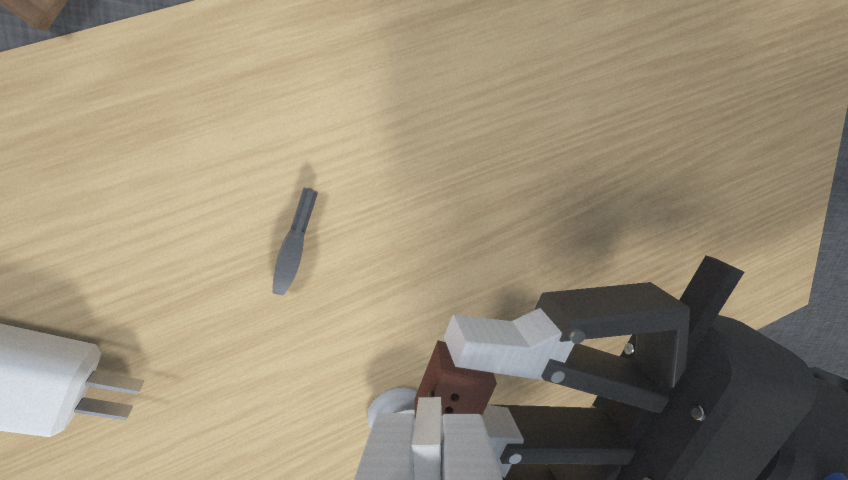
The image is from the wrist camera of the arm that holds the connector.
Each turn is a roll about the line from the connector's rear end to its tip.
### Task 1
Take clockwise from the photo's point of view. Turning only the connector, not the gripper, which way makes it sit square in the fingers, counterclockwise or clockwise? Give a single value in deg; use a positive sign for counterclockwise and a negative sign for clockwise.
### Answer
-3
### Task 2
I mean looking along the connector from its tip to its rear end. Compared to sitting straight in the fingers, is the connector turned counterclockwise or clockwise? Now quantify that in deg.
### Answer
clockwise, 3 degrees
